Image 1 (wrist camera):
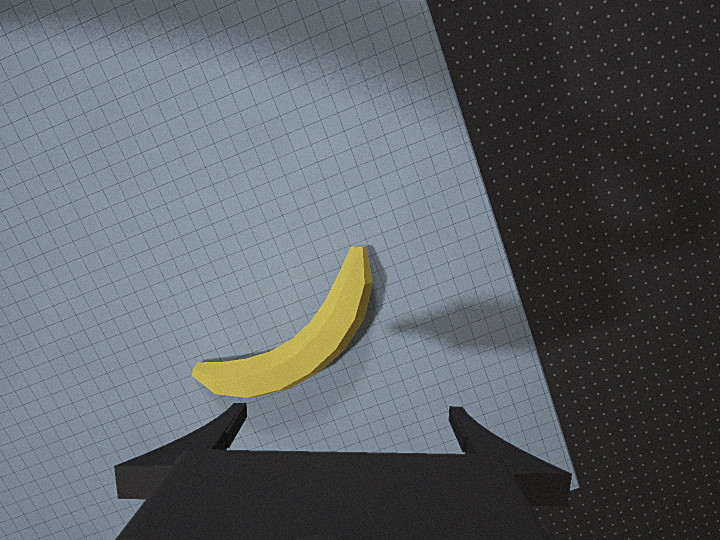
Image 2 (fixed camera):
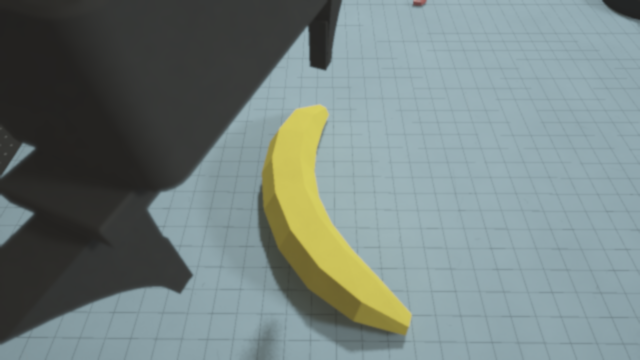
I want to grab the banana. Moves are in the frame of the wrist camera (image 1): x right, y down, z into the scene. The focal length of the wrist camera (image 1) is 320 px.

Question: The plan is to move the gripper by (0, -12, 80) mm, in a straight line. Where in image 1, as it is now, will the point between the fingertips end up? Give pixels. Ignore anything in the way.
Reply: (352, 348)

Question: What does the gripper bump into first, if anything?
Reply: Nothing
